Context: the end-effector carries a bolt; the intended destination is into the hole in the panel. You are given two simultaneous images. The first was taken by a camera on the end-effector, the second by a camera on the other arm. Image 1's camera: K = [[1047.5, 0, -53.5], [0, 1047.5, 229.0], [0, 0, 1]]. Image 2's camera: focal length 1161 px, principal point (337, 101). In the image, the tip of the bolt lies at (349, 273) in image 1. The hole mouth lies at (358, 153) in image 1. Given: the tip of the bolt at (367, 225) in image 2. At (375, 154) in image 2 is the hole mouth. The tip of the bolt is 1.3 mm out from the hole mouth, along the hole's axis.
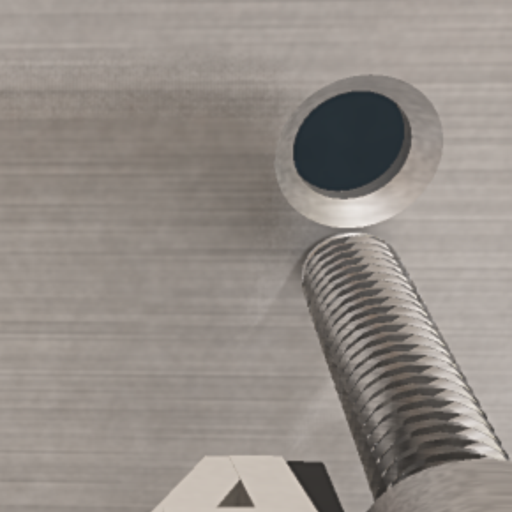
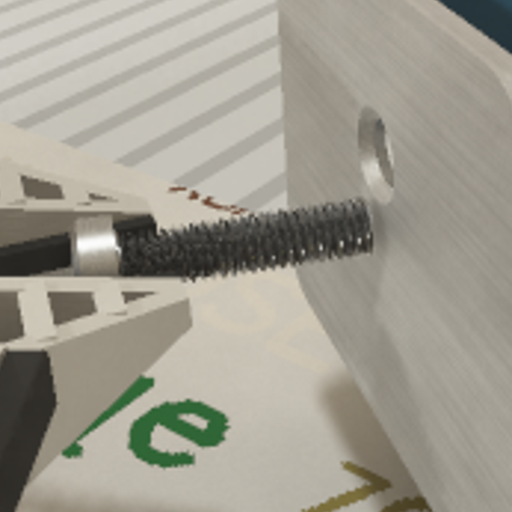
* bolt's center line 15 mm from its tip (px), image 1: (393, 373)
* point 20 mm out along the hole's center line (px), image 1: (457, 270)
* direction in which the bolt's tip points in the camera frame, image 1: [0.14, -0.42, 0.90]
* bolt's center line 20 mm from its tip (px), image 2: (217, 248)
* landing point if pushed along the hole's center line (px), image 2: (377, 223)
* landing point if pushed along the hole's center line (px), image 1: (344, 265)
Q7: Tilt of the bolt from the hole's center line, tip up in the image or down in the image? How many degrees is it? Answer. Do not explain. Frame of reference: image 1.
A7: 0°
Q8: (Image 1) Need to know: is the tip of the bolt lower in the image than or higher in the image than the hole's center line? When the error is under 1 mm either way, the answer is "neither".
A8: lower
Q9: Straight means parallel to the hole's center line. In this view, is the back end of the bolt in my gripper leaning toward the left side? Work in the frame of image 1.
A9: Yes
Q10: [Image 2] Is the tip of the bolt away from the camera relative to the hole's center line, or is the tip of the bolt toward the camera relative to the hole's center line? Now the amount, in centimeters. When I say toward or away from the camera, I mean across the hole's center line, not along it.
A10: 0.47 cm away
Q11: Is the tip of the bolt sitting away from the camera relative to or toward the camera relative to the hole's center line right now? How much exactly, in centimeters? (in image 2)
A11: 0.47 cm away
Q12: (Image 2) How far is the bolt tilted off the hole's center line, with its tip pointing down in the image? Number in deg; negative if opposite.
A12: 3
